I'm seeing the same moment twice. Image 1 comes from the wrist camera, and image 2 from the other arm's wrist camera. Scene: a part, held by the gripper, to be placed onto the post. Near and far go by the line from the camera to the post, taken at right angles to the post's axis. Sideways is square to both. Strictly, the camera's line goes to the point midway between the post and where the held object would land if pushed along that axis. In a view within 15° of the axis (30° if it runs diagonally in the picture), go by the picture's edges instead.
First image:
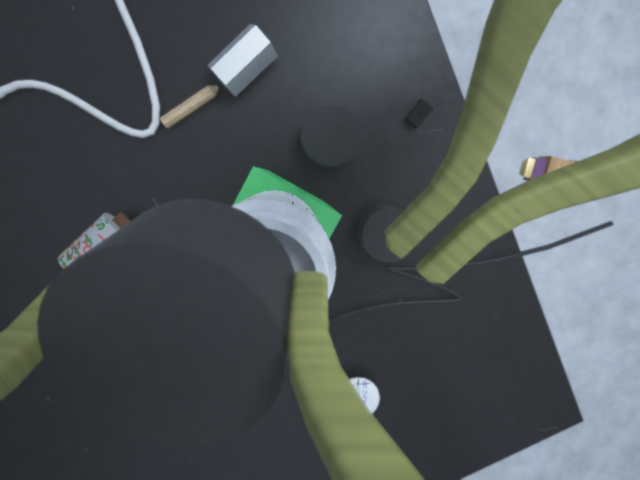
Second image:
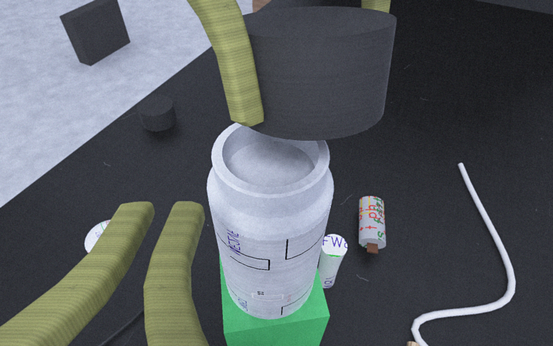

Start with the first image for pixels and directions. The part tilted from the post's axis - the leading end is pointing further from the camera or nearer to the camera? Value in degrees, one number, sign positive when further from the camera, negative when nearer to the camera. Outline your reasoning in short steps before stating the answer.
If it were straight, the part would be seen about 20° from end-on
It's seen about 35° from end-on
Its back end leans 35 - 20 = 15° further from the camera, so its leading end points nearer to the camera
Answer: -15

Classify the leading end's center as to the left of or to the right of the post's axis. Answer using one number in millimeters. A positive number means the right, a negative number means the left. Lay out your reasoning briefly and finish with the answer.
Leading end at (205, 287), post at (261, 284)
Gap along the axis ≈ 14.4 mm
Pushed straight on, it lands at (216, 272)
Its miss has a component of 44.7 px to the left
Scale that way ≈ 3.53 px/mm
Offset = 44.7 / 3.53 = 12.7 mm
Answer: -12.7
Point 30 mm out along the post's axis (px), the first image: (250, 324)
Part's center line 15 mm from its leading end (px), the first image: (183, 322)
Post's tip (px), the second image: (270, 149)
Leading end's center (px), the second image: (309, 106)
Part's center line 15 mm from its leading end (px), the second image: (309, 58)
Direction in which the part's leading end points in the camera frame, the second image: [0.04, 0.83, 0.55]
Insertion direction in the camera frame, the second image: [-0.02, 0.67, 0.74]
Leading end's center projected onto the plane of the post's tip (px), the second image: (305, 140)

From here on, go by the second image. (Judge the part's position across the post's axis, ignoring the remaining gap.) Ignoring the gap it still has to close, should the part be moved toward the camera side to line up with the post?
Yes
